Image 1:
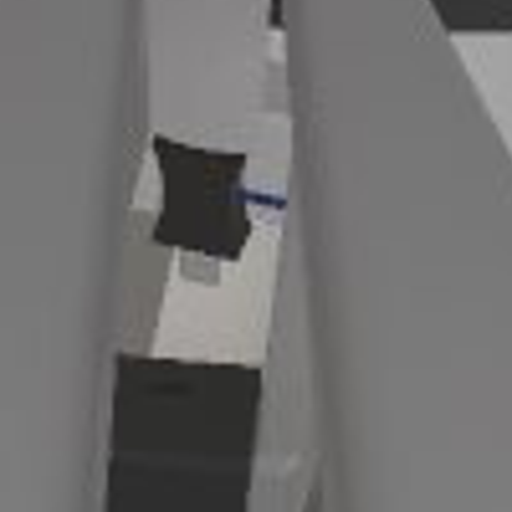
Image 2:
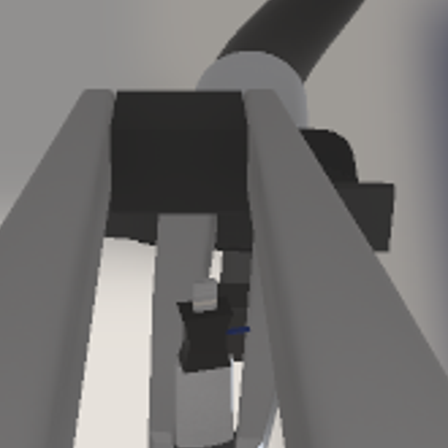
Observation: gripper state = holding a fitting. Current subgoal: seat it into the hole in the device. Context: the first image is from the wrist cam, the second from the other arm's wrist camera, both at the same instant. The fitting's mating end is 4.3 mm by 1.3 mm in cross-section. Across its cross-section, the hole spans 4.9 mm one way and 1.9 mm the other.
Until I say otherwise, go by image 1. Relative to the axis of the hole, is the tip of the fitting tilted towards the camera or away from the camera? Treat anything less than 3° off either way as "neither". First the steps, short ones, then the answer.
Tip at (200, 279)
30 mm back along its center line: (206, 63)
If it were straight, that would be at (206, 40)
The difference has a component of 21.3 px towards the camera
At about 5.42 px/mm, that's 21.3 / 5.42 = 3.9 mm
Its back end leans asin(3.9 / 30) = 7° that way, so its tip points away from the camera
Answer: Away
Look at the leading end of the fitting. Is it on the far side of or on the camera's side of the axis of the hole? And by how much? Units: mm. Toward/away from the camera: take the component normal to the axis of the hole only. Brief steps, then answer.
Image 1: tip at (200, 279), hole at (167, 386)
Image 2: tip at (204, 280), hole at (186, 201)
Let g be the gap along the axis, d the offset away from image 1's camera, and s the offset to the right in image 1
s ≈ 3.1 mm
In image 1 it looks 11.5 mm out along the axis: 0.74 g + 0.67 d - 0.01 s = 11.5
In image 2 it looks 14.5 mm out along the axis: 0.89 g + 0.46 d + 0.04 s = 14.5
Solving: g = 16.9 mm, d = -1.5 mm
Answer: 1.5 mm to the camera's side
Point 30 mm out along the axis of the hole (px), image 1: (171, 171)
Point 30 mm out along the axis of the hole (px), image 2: (185, 342)
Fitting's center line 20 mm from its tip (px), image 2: (204, 359)
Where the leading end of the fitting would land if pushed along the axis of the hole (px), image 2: (205, 197)
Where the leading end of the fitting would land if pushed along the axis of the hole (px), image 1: (196, 397)
